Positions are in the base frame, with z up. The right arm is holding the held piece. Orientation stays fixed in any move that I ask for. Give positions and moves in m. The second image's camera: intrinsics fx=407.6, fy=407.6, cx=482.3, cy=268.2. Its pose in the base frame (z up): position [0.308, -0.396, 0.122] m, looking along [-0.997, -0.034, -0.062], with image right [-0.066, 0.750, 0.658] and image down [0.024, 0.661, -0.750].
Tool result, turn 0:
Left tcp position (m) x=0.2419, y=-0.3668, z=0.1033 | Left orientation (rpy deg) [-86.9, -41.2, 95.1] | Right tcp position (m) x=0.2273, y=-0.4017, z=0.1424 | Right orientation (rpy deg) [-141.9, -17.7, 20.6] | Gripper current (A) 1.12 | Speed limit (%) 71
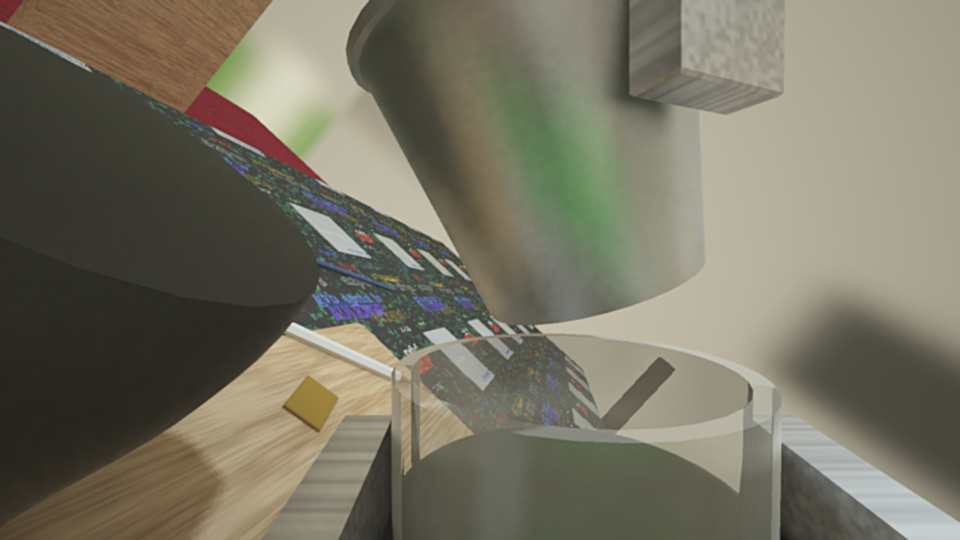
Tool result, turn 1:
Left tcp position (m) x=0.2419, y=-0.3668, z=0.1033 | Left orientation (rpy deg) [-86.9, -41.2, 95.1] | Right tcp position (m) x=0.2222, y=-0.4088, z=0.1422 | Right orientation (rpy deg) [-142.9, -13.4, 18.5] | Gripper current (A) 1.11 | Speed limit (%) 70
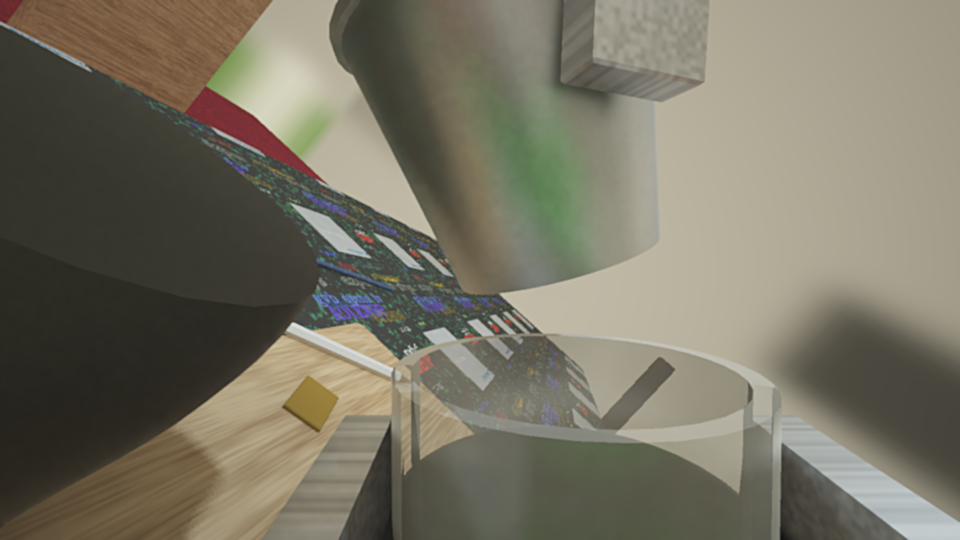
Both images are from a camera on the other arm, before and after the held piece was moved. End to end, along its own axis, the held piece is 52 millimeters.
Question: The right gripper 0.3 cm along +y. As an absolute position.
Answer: x=0.2222, y=-0.4058, z=0.1422
